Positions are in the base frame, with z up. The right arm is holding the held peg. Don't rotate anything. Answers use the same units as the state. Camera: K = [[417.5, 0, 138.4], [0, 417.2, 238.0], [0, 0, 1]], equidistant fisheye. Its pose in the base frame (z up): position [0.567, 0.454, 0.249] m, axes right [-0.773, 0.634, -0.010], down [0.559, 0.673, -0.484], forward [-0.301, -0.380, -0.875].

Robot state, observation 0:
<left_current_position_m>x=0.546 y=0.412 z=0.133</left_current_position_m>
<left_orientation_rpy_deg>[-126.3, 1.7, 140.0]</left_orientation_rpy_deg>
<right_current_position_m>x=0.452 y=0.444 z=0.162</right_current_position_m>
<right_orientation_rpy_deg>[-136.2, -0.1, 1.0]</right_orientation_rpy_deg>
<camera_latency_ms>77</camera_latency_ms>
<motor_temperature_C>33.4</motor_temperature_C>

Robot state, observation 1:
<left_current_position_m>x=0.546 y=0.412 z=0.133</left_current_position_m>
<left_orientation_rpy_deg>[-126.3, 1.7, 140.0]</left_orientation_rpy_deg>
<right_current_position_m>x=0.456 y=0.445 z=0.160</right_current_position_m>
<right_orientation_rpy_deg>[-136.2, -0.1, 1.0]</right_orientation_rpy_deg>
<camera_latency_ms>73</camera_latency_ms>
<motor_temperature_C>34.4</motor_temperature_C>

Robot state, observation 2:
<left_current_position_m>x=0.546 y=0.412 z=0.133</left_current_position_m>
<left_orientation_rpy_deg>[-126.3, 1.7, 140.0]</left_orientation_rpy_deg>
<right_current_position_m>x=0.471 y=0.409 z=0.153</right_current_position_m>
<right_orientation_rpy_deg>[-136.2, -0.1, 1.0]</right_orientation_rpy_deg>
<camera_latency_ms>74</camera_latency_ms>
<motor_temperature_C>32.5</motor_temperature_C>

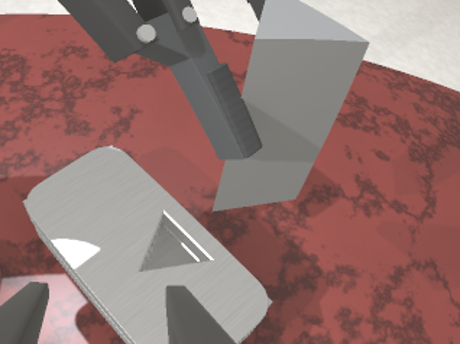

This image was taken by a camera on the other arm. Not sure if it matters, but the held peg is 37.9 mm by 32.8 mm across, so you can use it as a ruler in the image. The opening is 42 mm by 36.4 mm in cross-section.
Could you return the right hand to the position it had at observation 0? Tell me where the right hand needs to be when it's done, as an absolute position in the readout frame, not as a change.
x=0.452 y=0.444 z=0.162
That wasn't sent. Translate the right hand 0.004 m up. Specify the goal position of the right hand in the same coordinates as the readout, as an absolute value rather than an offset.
x=0.471 y=0.409 z=0.157
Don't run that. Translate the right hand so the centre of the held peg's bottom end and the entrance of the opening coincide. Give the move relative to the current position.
x=0.013 y=-0.027 z=-0.080
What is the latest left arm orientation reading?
[-126.3, 1.7, 140.0]
